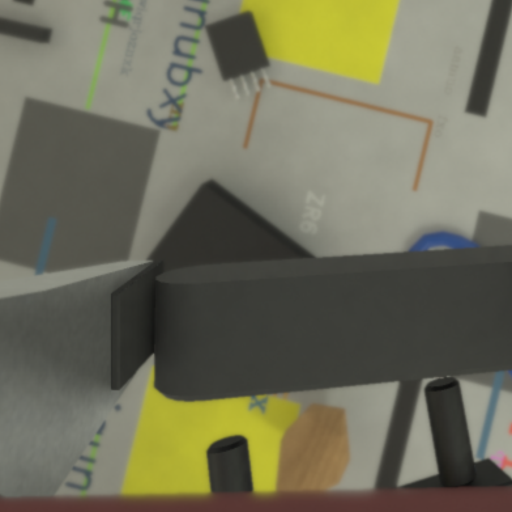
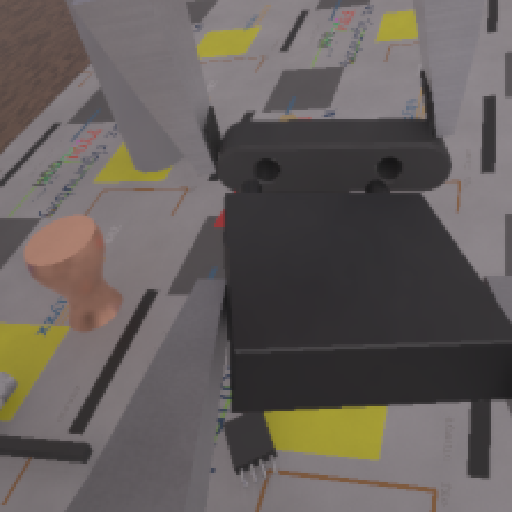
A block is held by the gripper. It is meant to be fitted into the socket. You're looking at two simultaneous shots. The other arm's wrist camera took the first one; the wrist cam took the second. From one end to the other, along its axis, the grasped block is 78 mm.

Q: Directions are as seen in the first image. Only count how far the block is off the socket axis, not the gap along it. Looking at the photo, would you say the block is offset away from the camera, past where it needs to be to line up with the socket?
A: Yes
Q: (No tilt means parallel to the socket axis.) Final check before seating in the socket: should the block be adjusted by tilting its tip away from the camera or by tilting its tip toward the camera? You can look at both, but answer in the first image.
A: It should be adjusted by tilting its tip 6° toward the camera.
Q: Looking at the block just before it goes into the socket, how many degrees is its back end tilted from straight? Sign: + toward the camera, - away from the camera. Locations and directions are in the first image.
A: +6°
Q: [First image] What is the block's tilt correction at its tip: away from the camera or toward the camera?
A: The tip needs 6° toward the camera.
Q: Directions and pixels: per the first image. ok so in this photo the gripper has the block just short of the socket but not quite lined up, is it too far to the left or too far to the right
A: too far to the left
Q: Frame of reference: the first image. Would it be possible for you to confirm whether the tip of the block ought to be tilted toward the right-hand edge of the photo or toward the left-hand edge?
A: It ought to be tilted toward the right-hand edge.
